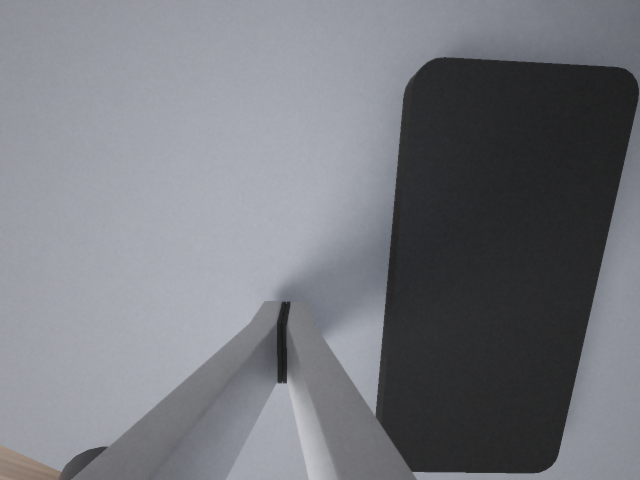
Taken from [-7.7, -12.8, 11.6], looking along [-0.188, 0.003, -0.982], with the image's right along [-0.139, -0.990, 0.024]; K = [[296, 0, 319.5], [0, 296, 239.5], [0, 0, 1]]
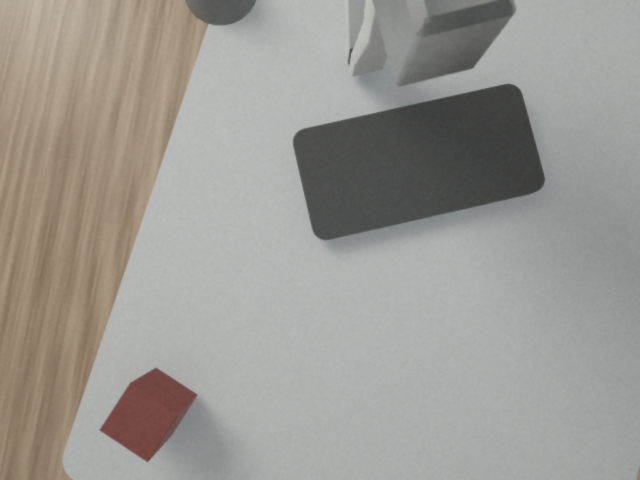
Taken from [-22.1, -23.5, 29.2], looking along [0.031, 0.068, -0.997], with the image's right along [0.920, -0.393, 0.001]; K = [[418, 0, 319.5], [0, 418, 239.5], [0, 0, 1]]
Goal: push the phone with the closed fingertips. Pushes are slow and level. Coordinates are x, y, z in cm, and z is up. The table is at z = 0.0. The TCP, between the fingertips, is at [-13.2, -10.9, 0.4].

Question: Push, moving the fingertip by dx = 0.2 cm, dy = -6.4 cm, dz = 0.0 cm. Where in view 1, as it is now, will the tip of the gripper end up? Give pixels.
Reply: [442, 301]

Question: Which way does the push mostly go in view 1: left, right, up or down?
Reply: right

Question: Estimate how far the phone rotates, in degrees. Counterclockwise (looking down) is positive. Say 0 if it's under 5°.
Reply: 0

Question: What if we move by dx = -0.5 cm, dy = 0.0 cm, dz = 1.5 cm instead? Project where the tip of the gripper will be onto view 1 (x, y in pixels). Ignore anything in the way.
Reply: [285, 361]
